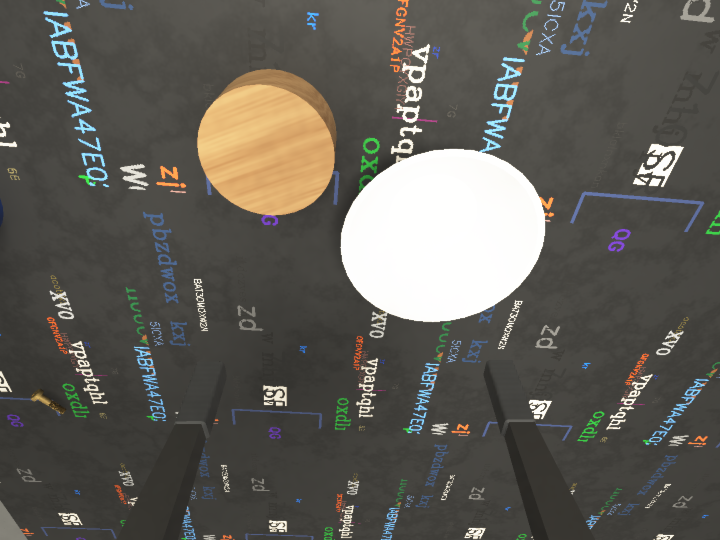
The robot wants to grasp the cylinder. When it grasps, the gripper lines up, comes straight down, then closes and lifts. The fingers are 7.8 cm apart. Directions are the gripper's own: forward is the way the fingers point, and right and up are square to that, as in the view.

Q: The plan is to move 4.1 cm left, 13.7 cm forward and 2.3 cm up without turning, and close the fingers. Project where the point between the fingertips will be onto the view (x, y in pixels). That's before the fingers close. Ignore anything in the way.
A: (275, 136)

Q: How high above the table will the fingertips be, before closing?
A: 0.8 cm

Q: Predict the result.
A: It's held firmly, and lifts cleanly.

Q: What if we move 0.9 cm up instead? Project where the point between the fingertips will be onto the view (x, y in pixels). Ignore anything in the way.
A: (355, 347)

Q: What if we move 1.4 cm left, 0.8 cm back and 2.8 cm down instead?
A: (311, 447)

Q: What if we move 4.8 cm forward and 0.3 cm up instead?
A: (355, 267)

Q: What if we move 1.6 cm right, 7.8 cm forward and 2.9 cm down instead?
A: (388, 287)

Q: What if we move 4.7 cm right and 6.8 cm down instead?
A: (477, 488)

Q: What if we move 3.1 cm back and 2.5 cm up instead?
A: (355, 399)

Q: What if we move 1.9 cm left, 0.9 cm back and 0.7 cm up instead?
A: (286, 374)

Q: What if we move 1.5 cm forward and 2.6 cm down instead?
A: (354, 385)
